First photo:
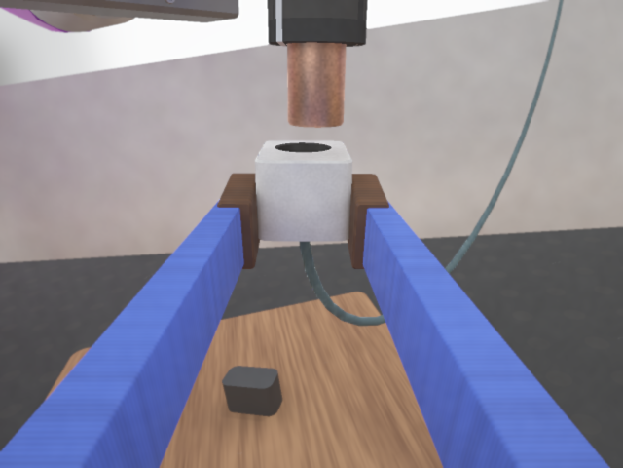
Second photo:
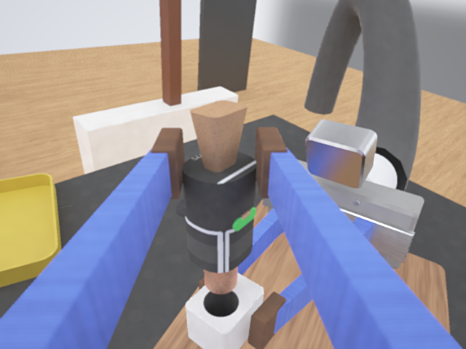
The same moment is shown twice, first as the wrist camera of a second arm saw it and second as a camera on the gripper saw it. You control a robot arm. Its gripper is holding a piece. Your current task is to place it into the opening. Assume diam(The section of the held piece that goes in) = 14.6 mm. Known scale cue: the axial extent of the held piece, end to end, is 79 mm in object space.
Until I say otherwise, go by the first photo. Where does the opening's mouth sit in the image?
(303, 147)

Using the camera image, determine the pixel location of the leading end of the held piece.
(315, 124)

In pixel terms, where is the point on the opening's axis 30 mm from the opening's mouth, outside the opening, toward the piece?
(303, 26)

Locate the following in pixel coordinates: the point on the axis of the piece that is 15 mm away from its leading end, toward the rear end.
(316, 62)

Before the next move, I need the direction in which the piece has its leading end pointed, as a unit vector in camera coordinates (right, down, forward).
[-0.01, 0.93, 0.37]

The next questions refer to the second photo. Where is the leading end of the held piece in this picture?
(221, 281)

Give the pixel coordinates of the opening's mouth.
(221, 301)

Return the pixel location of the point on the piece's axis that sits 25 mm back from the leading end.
(220, 237)

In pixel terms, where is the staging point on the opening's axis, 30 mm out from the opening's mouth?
(220, 249)

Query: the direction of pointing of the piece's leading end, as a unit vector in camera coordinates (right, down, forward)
[-0.01, 0.88, 0.47]

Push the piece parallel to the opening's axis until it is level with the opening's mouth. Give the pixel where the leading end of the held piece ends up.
(221, 292)

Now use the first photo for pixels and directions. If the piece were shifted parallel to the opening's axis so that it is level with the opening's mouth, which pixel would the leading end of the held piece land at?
(315, 149)

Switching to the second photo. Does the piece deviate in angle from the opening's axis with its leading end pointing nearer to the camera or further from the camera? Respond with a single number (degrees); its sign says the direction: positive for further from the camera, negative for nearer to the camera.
0

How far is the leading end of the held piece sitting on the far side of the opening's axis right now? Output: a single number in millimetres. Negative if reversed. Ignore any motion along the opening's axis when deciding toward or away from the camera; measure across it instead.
5
